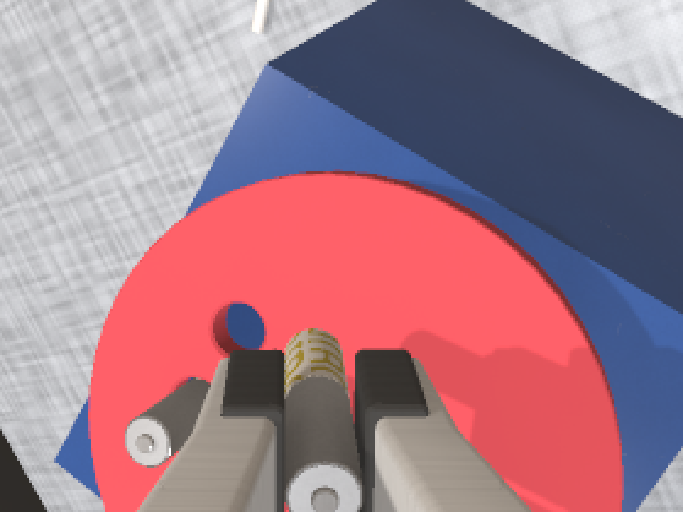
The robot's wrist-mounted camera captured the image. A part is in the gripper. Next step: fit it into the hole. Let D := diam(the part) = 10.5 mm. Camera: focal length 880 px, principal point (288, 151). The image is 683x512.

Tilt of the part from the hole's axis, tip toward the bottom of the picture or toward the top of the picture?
Up

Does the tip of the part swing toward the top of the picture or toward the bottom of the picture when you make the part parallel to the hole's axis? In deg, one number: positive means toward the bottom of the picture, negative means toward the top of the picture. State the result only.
9

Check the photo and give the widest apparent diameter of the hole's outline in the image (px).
57 px

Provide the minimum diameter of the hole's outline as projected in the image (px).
51 px

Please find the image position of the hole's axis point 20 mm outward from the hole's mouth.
(198, 355)

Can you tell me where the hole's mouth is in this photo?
(237, 330)

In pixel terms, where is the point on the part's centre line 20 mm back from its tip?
(317, 408)

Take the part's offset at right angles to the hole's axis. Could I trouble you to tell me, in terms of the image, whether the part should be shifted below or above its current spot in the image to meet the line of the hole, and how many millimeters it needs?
Below, 4 mm

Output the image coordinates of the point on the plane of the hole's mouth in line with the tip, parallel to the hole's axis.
(348, 323)

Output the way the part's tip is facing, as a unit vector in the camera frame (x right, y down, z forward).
[-0.01, -0.21, 0.98]

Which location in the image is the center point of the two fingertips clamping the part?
(319, 422)

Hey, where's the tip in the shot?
(313, 354)

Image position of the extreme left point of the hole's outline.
(211, 328)

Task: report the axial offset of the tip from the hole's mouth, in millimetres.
24 mm

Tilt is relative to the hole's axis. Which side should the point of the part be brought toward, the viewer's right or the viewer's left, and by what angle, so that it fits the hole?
The viewer's right, 19°

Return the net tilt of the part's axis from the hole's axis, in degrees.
21°
